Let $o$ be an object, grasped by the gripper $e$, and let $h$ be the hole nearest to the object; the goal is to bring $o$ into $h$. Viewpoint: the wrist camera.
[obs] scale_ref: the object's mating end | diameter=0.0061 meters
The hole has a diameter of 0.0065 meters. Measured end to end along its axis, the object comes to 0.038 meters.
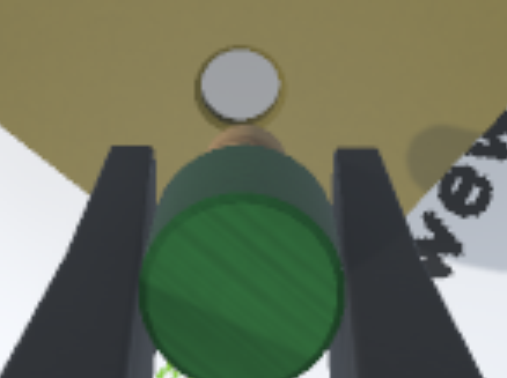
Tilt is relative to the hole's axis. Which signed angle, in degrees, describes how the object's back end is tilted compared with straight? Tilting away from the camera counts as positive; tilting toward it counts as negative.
-8°
